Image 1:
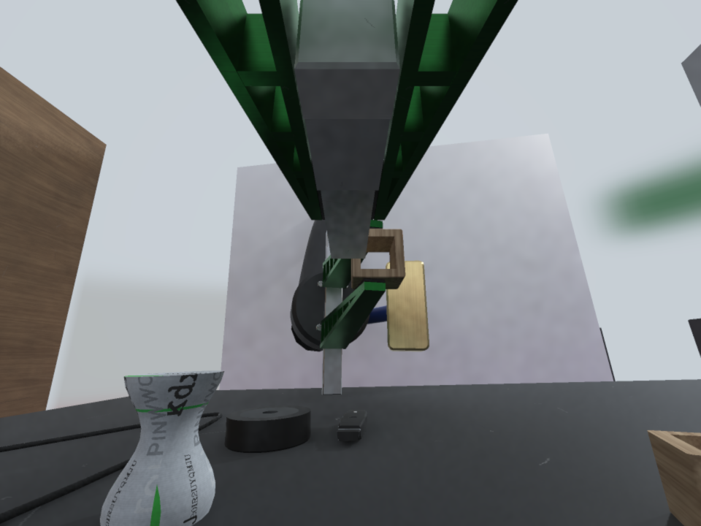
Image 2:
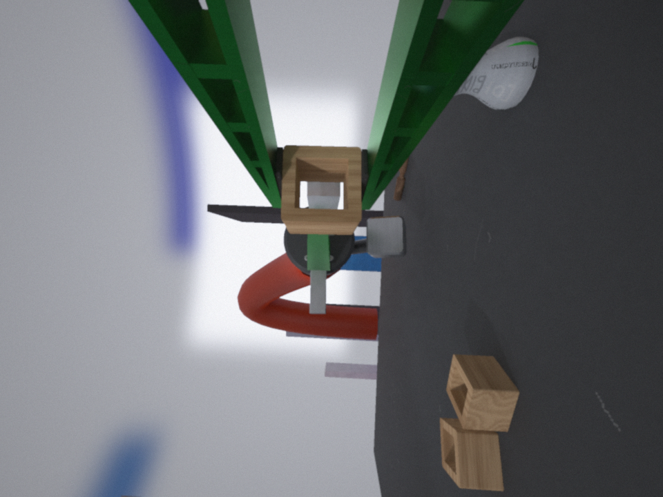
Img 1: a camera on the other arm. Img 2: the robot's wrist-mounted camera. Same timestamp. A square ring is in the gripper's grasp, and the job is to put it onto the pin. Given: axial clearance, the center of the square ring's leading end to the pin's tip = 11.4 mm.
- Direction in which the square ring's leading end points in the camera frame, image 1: [0.00, -0.34, -0.94]
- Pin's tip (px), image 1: [348, 243]
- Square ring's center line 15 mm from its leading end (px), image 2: [321, 188]
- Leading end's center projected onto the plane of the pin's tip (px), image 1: [380, 241]
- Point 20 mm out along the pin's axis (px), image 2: [324, 157]
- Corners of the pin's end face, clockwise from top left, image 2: [307, 163], [340, 164], [340, 196], [306, 195]

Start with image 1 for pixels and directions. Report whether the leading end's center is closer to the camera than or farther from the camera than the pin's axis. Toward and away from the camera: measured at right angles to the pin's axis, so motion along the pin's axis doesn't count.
Farther

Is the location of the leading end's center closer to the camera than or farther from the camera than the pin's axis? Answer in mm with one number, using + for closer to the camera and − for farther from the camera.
-2.3
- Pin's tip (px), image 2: [323, 179]
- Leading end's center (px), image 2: [321, 202]
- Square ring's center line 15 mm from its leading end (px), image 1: [375, 263]
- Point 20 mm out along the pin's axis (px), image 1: [348, 260]

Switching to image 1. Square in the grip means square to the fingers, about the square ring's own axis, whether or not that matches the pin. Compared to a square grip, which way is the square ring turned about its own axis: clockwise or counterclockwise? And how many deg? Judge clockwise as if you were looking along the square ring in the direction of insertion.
0°
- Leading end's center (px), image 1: [378, 252]
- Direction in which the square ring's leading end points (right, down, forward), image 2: [-0.03, 0.14, 0.99]
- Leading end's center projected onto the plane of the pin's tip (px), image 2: [321, 211]

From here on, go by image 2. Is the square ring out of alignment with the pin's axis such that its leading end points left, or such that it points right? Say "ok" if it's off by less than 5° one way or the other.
ok

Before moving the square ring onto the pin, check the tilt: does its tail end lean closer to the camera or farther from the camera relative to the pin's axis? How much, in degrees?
0°

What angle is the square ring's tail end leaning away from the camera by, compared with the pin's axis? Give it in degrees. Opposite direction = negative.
0
